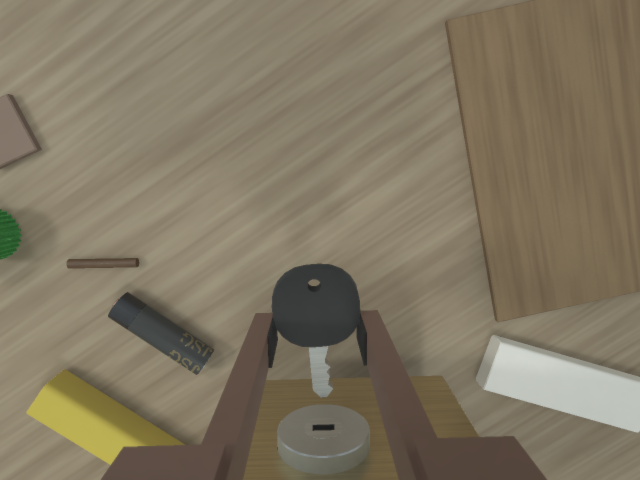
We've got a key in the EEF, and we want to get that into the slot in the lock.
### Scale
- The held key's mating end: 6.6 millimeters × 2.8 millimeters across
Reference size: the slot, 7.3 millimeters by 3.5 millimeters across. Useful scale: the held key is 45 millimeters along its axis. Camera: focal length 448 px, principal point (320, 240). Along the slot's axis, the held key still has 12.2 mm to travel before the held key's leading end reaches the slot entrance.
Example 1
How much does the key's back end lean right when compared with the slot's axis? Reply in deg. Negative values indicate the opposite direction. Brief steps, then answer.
Tip at (323, 394)
30 mm back along its center line: (316, 312)
If it were straight, that would be at (321, 304)
The difference has a component of 5.3 px left
At about 3.25 px/mm, that's 5.3 / 3.25 = 1.6 mm
Its back end leans asin(1.6 / 30) = 3° that way, so its tip points right
So: -3
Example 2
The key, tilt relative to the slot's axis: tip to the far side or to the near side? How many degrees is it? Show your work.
If it were straight, the key would be seen about 62° from end-on
It's seen about 51° from end-on
Its back end leans 62 - 51 = 11° to the near side, so its tip points to the far side
So: Far side, 11°
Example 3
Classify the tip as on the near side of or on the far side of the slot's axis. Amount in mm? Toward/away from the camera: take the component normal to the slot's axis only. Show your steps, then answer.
Tip at (323, 394), slot at (323, 427)
Gap along the axis ≈ 12.2 mm
Pushed straight in, it lands at (324, 428)
Its miss has a component of 1.3 px to the near side
Scale that way ≈ 1.73 px/mm
Offset = 1.3 / 1.73 = 0.8 mm
So: Near side, 0.8 mm
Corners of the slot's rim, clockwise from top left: (312, 424), (334, 424), (334, 430), (312, 430)
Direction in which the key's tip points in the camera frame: [0.07, 0.94, 0.35]
